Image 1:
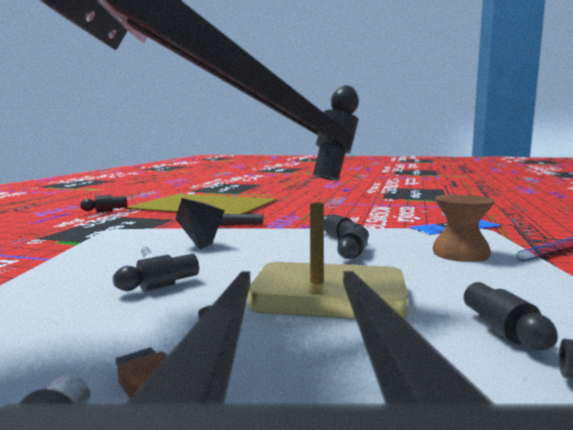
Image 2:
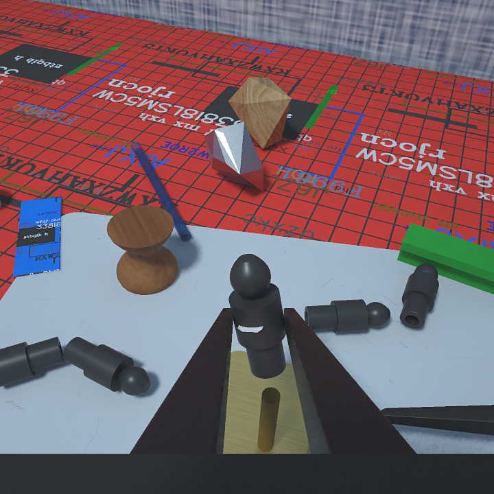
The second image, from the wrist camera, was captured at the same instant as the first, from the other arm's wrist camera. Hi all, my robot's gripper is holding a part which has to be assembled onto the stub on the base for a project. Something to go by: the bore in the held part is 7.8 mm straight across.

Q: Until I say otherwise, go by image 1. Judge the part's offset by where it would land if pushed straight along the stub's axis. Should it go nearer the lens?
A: Yes

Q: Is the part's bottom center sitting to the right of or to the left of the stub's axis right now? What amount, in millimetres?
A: Right, 4 mm

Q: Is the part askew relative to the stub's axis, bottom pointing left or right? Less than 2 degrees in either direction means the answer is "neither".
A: Left

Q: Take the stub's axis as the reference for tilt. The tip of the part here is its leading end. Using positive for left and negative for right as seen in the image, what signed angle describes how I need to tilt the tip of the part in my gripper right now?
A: -13.9°

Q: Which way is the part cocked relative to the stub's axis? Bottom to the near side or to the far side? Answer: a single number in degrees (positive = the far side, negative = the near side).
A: -14.8
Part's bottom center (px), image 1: [325, 177]
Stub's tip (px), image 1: [317, 203]
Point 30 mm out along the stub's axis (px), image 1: [317, 144]
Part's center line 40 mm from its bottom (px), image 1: [344, 102]
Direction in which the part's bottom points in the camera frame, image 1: [-0.25, 0.97, -0.04]
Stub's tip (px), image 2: [271, 395]
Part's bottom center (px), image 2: [268, 366]
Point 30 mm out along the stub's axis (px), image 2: [276, 350]
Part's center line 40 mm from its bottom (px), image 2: [250, 277]
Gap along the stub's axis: 13 mm
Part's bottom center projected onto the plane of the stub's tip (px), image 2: [266, 384]
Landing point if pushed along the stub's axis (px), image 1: [325, 202]

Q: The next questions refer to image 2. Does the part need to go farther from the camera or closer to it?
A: Closer to the camera, by 4 mm.

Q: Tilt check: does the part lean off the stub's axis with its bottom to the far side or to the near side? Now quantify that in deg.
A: Near side, 15.1 degrees

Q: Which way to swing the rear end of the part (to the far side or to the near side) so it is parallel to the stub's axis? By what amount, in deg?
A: Near side, 15.1 degrees
